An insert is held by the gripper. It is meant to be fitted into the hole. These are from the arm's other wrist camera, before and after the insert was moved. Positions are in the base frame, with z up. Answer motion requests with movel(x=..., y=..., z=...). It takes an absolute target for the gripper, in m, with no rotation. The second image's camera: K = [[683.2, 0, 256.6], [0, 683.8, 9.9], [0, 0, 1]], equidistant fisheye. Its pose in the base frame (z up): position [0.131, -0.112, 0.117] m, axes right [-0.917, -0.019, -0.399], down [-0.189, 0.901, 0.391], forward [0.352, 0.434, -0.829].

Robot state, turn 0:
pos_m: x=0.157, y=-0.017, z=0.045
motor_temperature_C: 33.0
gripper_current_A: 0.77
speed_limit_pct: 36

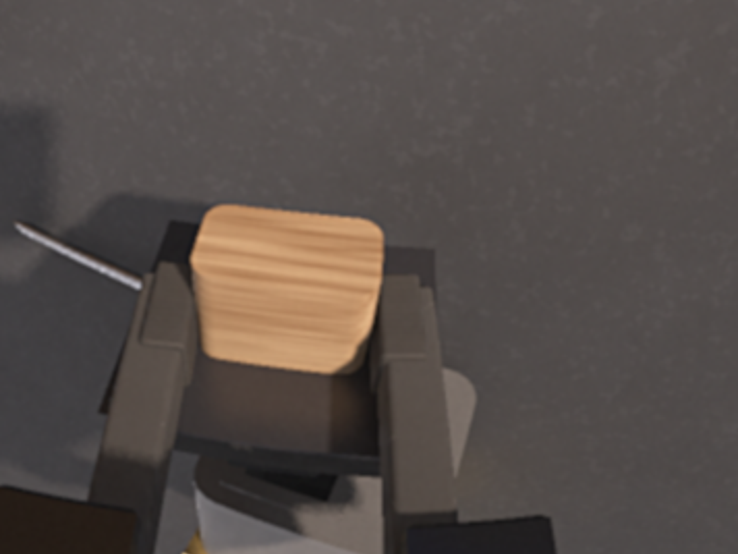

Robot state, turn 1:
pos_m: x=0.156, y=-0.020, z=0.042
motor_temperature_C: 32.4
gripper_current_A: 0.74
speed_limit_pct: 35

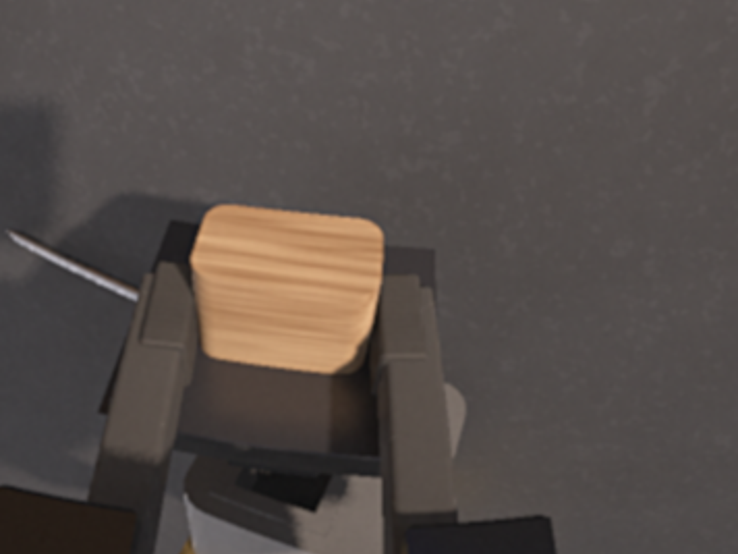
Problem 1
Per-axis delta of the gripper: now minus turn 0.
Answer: x=-0.001, y=-0.003, z=-0.003
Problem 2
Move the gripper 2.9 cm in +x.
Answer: movel(x=0.185, y=-0.020, z=0.042)
